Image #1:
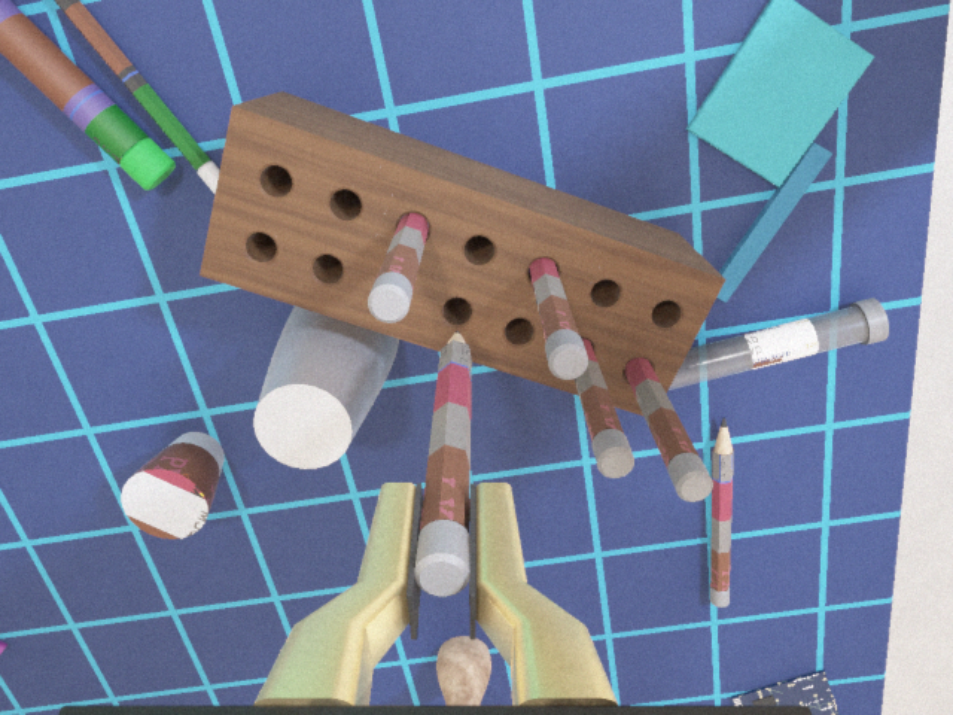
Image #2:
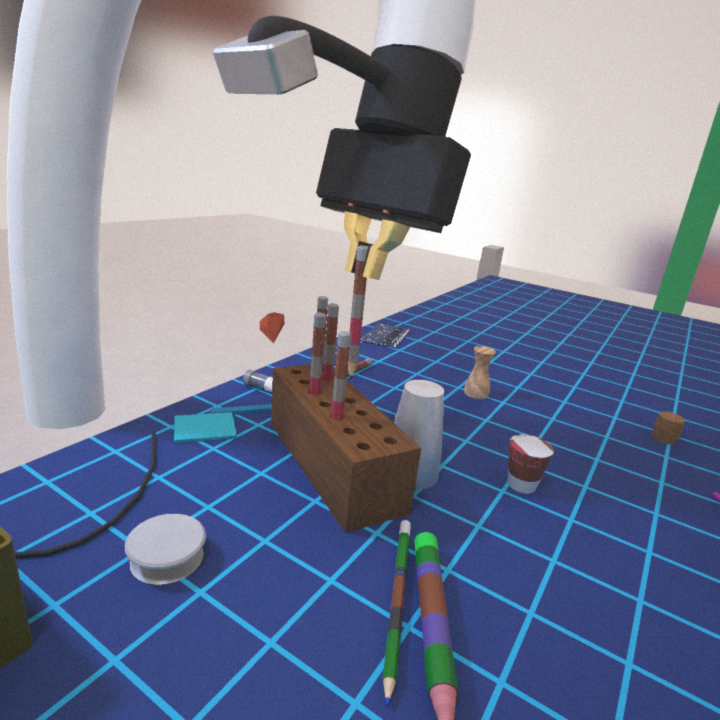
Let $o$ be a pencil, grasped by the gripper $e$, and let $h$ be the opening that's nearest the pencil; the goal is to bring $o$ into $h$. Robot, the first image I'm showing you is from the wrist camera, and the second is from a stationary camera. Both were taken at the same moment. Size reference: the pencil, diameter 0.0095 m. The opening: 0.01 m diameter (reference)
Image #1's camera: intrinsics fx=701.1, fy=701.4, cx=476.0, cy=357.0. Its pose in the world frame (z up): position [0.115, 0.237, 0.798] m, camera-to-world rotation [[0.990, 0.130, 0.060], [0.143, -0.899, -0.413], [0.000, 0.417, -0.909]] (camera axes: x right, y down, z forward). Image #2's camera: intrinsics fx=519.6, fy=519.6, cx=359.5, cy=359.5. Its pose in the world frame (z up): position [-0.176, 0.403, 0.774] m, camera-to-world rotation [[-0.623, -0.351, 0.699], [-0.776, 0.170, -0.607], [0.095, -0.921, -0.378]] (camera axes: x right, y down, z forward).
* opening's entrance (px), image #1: (457, 312)
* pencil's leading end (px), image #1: (457, 331)
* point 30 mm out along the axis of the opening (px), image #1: (454, 348)
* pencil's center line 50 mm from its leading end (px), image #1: (452, 410)
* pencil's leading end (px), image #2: (350, 379)
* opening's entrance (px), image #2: (349, 400)
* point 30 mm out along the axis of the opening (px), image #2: (353, 367)
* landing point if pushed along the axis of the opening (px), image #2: (348, 400)
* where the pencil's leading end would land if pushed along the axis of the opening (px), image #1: (459, 310)
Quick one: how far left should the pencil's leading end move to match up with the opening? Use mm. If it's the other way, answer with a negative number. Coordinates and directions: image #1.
0.6
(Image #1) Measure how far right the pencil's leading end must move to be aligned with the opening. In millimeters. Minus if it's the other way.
-0.6
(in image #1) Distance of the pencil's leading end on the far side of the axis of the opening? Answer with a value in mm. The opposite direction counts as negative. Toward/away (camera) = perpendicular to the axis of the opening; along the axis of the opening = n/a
-0.7
